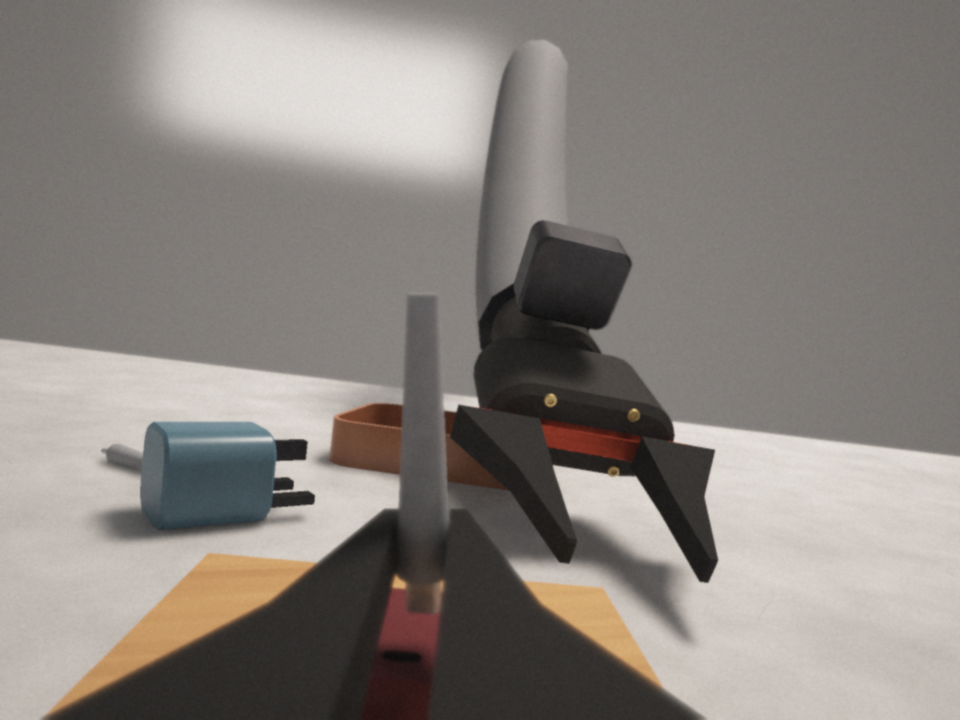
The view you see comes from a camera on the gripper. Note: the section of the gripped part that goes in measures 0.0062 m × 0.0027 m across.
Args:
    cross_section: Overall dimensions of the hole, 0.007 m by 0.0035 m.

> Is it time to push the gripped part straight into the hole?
No. Tilt the gripped part's top 6° right and 5° farther from the camera, pivoting on its lower end. Twist it 7° counterclockwise, as seen from its top. Move the gripped part 2.8 mm left and 4.0 mm closer to the camera. Then slide it straight in.

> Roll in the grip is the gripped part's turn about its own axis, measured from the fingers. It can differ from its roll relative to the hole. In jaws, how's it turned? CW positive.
+5°

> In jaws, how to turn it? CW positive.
-5°
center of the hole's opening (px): (401,656)
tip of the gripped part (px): (423,609)
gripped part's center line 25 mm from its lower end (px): (423,471)
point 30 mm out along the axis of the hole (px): (420,481)
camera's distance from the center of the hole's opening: 12.2 cm
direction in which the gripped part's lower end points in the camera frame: [-0.01, 0.99, 0.14]
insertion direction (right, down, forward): [-0.11, 0.99, 0.05]
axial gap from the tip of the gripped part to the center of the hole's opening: 6.5 mm
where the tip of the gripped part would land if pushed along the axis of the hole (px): (419,646)
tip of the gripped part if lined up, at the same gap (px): (405,618)
